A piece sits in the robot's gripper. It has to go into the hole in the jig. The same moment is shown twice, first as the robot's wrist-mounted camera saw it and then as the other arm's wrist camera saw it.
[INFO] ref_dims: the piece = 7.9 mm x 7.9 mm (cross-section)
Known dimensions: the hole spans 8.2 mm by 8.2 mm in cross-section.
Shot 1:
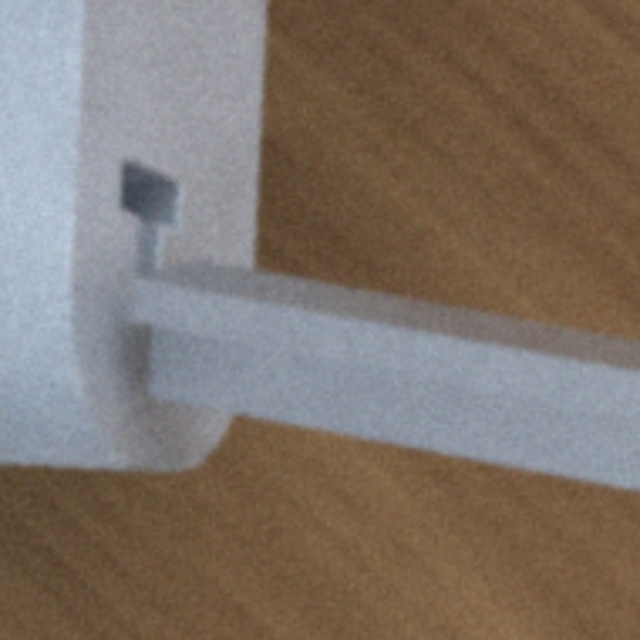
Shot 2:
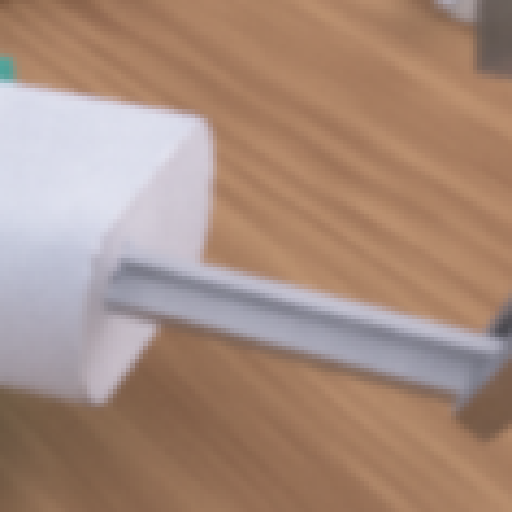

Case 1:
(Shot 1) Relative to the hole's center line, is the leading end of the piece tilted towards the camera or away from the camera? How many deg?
Away, 2°

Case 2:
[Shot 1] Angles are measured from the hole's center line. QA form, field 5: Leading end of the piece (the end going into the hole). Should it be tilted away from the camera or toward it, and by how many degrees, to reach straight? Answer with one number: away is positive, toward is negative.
-2°

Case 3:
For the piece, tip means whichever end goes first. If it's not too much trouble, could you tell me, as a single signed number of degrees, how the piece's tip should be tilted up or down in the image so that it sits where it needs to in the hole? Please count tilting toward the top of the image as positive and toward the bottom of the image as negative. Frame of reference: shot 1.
-8°

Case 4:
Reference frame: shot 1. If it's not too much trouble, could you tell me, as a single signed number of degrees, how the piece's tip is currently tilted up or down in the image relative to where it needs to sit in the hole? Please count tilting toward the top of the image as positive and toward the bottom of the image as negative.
+8°

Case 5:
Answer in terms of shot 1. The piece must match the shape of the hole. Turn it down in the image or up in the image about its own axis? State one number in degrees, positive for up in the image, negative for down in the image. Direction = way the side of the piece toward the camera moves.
17

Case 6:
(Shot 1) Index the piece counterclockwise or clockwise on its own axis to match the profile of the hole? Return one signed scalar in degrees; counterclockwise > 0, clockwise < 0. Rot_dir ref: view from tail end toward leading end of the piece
-17
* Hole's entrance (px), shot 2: (121, 275)
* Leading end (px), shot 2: (118, 285)
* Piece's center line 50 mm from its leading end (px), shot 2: (466, 376)
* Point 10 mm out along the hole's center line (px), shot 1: (306, 245)
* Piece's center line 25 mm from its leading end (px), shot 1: (554, 404)
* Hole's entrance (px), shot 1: (150, 238)
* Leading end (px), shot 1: (161, 330)
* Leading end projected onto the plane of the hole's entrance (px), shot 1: (132, 329)

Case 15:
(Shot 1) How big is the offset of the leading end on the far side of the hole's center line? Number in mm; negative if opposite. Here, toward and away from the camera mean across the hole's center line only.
-2

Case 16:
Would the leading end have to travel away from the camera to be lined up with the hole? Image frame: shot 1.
Yes
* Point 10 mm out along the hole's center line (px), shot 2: (188, 289)
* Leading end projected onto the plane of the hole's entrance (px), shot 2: (106, 282)
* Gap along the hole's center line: 2 mm

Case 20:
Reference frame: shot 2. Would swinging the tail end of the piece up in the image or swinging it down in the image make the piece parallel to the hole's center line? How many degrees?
Up, 3°

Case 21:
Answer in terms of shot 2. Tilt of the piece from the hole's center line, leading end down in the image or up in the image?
Up
